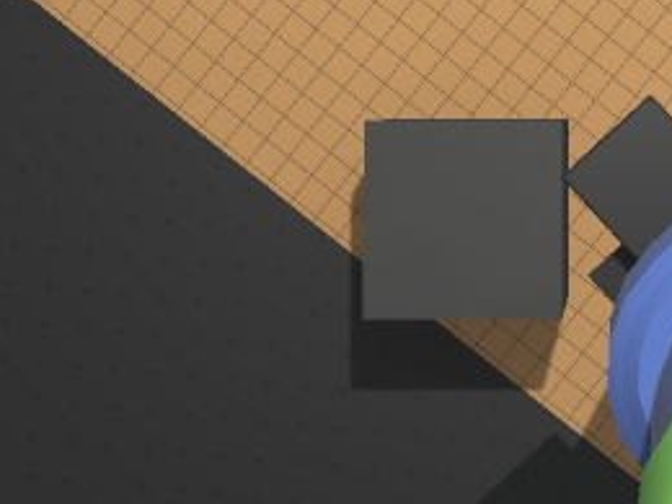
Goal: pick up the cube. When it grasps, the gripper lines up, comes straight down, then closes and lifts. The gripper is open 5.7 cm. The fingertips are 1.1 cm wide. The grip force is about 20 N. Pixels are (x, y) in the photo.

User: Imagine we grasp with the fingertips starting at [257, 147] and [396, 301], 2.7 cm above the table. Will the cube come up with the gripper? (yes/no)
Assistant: no
